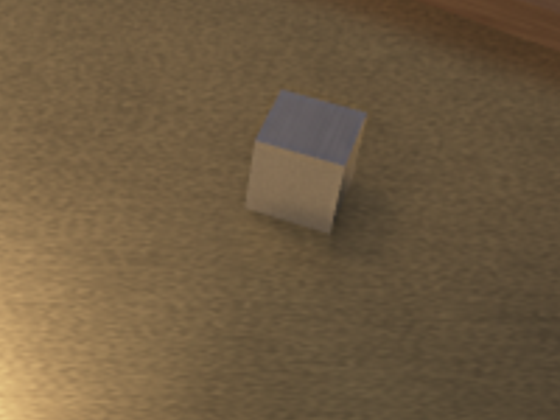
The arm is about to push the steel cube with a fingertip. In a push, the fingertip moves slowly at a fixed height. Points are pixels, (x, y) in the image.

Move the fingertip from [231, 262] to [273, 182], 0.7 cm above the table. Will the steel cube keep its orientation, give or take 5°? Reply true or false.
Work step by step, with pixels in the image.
In the image, it goes mostly up.
The center of mass is at [305, 161]. Projected to the push's height, it's at [302, 177].
The push's line passes left of the center of mass.
Pushing up, left of the center of mass, turns it clockwise.
Answer: false
